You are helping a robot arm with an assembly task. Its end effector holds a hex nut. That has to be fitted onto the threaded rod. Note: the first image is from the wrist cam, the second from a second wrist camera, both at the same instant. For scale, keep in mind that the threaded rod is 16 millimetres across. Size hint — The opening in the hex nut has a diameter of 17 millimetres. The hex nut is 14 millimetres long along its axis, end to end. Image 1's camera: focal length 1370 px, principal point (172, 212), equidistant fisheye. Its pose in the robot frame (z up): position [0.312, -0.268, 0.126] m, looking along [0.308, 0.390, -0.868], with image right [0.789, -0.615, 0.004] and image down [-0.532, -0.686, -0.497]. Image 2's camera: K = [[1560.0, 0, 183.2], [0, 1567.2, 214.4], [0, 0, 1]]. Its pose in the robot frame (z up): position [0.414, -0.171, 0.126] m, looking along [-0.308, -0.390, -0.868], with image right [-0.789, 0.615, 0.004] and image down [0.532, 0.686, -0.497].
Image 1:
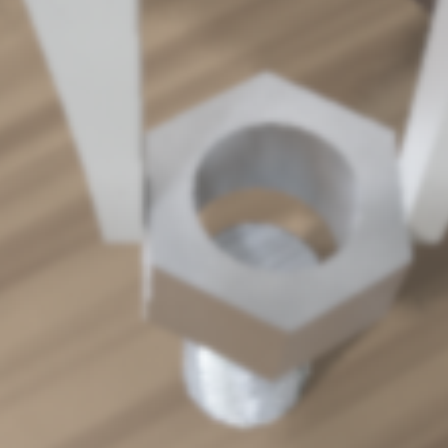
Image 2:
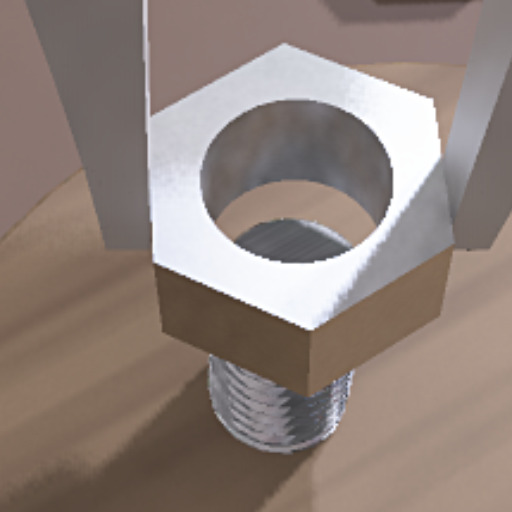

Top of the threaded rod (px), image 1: (257, 280)
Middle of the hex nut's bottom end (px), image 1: (261, 256)
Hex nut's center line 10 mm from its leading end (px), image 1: (273, 212)
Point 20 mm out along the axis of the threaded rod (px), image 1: (268, 189)
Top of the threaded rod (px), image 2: (292, 284)
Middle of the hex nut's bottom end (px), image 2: (294, 256)
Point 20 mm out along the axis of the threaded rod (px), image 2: (307, 178)
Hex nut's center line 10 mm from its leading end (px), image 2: (296, 200)
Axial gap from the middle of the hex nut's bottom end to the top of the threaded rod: 5.8 mm
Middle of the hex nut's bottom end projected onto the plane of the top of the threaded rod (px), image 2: (290, 284)
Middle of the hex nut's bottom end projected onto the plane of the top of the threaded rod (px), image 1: (258, 280)
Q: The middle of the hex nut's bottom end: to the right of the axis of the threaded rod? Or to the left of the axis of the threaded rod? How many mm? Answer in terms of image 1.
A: 0.2 mm right
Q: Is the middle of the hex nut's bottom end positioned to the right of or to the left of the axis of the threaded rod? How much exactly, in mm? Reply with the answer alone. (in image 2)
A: 0.2 mm left
